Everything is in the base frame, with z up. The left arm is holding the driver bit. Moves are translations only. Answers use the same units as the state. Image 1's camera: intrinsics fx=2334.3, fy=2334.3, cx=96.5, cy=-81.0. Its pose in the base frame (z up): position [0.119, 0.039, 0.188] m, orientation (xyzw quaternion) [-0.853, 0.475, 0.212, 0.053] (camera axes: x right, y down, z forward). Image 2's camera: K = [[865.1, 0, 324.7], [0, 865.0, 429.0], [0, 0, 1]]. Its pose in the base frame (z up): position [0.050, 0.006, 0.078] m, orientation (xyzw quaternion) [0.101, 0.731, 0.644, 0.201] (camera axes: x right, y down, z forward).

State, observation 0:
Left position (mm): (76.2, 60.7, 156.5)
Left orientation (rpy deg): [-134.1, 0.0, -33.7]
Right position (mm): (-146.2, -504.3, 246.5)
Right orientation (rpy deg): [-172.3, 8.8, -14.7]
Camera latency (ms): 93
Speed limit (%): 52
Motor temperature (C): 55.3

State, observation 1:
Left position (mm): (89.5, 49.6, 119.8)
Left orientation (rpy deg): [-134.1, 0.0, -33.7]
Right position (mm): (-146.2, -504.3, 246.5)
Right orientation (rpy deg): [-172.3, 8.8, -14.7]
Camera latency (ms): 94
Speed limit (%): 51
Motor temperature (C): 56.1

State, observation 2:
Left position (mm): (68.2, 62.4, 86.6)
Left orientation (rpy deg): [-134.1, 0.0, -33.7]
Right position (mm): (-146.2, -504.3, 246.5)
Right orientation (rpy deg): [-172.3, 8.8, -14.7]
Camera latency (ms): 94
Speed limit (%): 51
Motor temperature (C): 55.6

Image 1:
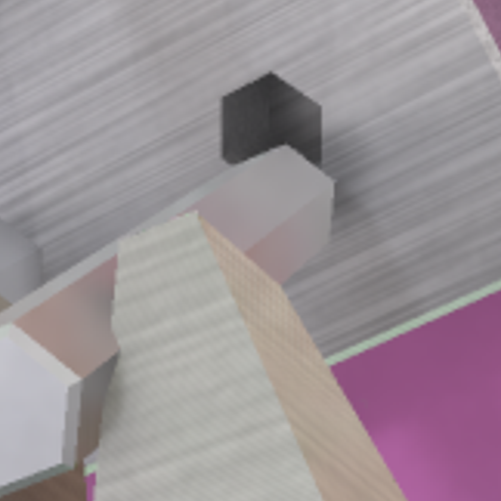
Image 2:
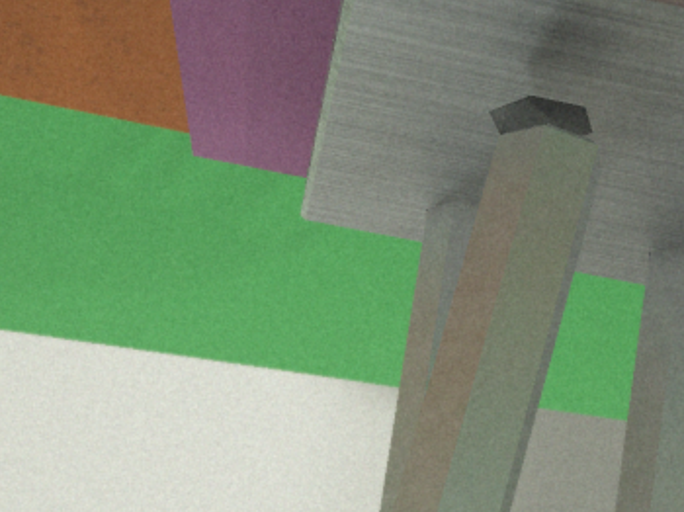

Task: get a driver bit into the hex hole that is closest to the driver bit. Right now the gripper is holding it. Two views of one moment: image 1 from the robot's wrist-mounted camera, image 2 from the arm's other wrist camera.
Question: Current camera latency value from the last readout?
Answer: 94 ms
